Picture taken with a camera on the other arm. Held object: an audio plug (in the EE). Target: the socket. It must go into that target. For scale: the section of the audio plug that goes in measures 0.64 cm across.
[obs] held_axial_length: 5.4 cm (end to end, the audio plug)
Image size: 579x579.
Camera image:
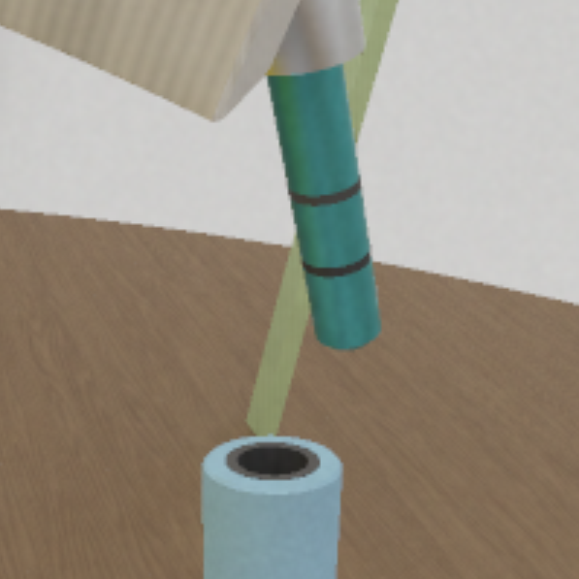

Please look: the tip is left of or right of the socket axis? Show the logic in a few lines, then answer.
Tip at (349, 337), socket at (272, 460)
Gap along the axis ≈ 12.2 mm
Pushed straight in, it lands at (342, 452)
Its miss has a component of 69.6 px right
Scale that way ≈ 10.14 px/mm
Offset = 69.6 / 10.14 = 6.9 mm
Answer: right

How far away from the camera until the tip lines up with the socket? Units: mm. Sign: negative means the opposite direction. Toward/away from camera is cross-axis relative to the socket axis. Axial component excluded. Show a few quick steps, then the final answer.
Tip at (349, 337), socket at (272, 460)
Gap along the axis ≈ 12.2 mm
Pushed straight in, it lands at (342, 452)
Its miss has a component of 11.3 px away from the camera
Scale that way ≈ 4.01 px/mm
Offset = 11.3 / 4.01 = 2.8 mm
Answer: -2.8

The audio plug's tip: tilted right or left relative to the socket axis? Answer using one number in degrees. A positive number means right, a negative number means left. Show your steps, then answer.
Tip at (349, 337)
30 mm back along its center line: (301, 51)
If it were straight, that would be at (367, 28)
The difference has a component of 65.5 px left
At about 11.92 px/mm, that's 65.5 / 11.92 = 5.5 mm
Its rear end leans asin(5.5 / 30) = 11° that way, so its tip points right
Answer: 11

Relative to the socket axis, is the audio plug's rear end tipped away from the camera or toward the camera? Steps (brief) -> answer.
If it were straight, the audio plug would be seen about 72° from end-on
It's seen about 56° from end-on
Its rear end leans 72 - 56 = 16° toward the camera, so its tip points away from the camera
Answer: toward
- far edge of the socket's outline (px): (274, 446)
